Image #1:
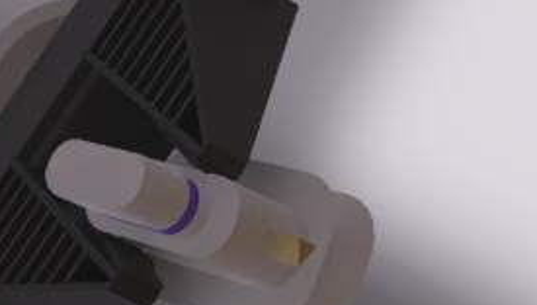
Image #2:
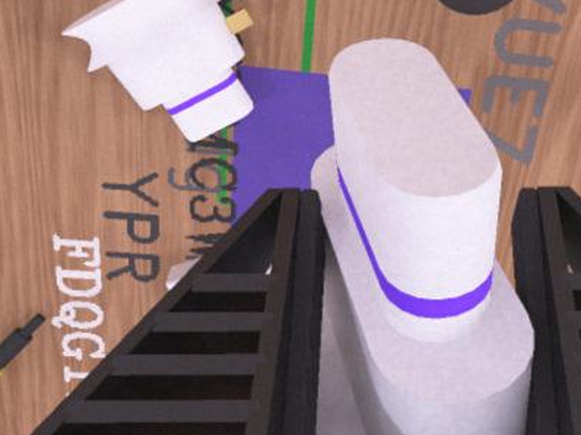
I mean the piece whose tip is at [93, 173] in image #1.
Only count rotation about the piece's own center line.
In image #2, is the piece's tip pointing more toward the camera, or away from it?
Toward
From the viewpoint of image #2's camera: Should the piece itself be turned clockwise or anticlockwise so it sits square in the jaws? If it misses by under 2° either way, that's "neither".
Clockwise
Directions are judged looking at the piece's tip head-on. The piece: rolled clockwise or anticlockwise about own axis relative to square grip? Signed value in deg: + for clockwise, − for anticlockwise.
-19
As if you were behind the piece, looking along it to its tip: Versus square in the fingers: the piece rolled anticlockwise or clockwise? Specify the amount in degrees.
Clockwise, 19°
